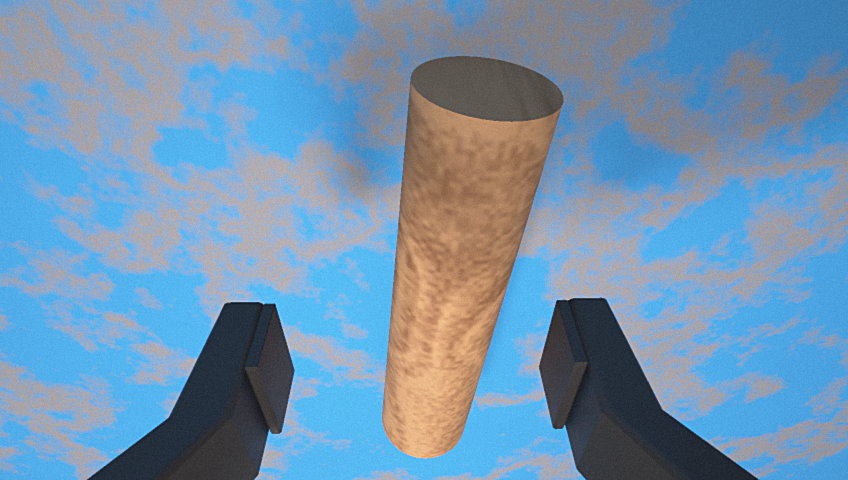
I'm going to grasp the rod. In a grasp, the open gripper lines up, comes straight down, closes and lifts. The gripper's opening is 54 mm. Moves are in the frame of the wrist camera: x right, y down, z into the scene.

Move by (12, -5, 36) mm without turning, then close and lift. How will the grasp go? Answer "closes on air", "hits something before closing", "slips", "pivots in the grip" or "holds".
holds

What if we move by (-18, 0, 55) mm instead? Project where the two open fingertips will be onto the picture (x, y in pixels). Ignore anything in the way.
(277, 303) and (446, 301)

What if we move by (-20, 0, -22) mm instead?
(127, 364) and (459, 360)

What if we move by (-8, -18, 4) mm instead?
(255, 248) and (507, 246)

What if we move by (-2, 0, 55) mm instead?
(329, 303) and (498, 301)

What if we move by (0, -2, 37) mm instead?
(323, 305) and (513, 303)

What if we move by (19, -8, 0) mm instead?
(377, 297) and (636, 294)

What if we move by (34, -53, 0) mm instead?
(448, 79) and (707, 78)

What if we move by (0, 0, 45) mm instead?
(328, 309) and (508, 306)
